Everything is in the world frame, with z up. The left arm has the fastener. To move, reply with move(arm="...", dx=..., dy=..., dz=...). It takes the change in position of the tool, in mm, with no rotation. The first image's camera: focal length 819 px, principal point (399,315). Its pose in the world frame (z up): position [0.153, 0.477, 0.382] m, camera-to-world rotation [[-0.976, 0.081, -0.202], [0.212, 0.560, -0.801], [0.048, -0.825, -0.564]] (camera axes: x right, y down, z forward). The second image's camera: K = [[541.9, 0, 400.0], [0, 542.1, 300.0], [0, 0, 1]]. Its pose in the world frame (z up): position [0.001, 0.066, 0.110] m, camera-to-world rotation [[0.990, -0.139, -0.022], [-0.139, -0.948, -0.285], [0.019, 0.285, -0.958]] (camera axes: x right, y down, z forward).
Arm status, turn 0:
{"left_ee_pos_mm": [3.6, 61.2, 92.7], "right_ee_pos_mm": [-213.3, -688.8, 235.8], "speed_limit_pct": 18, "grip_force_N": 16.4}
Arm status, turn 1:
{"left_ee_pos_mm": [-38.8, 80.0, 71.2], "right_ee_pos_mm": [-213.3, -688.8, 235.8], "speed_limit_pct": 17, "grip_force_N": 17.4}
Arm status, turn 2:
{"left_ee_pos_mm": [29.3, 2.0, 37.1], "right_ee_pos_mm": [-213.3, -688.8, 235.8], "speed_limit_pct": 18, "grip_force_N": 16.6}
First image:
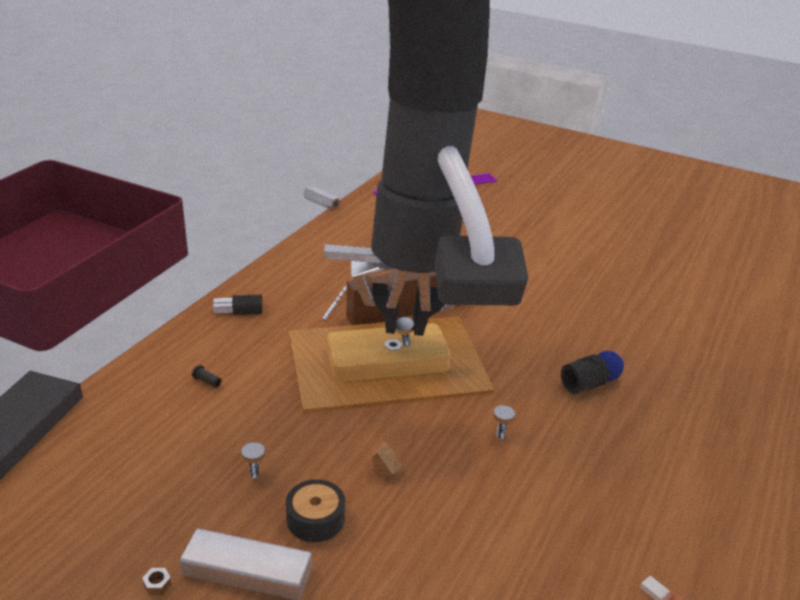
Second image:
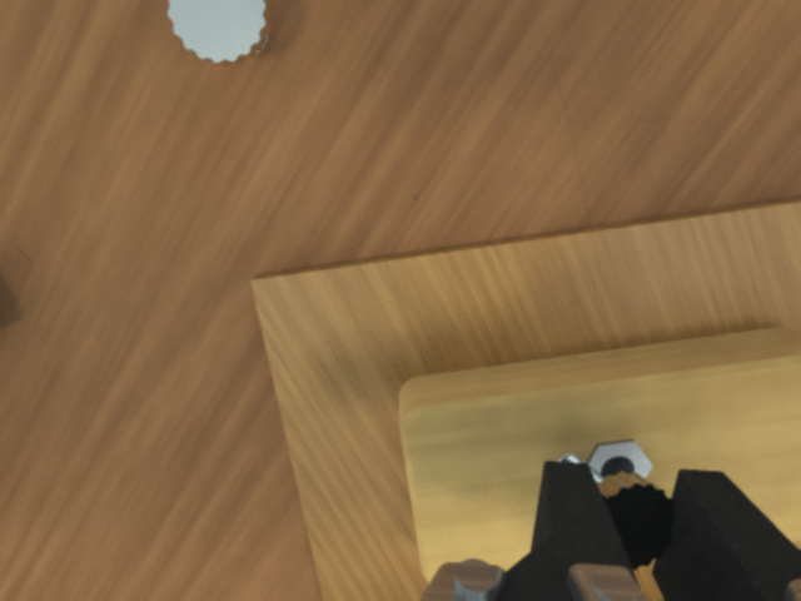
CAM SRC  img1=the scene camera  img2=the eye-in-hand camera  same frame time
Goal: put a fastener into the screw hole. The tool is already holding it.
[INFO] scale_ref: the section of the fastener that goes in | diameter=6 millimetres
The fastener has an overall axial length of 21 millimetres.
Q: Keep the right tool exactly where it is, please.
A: move(arm="right", dx=0.0, dy=0.0, dz=0.0)
